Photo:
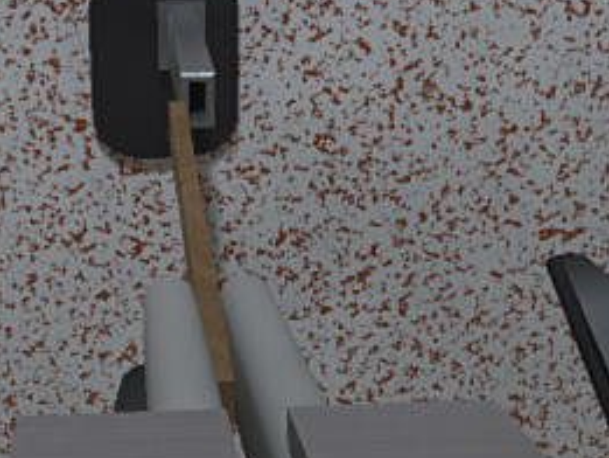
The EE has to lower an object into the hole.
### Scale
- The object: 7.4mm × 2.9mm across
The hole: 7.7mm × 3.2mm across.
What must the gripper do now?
Move the object 4.5 mm to the right and 2.4 mm nearer to the camera. Then push it straight in.
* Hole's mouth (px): x=198, y=101
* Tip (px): x=177, y=120
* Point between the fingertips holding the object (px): x=207, y=331
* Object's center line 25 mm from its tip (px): x=186, y=182
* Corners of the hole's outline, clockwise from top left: x=189, y=82, x=206, y=81, x=206, y=120, x=189, y=121
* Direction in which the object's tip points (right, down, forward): [-0.02, -0.31, 0.95]
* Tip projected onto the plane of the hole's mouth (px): x=176, y=118
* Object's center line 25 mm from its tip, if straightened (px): x=188, y=179
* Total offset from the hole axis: 5.0 mm
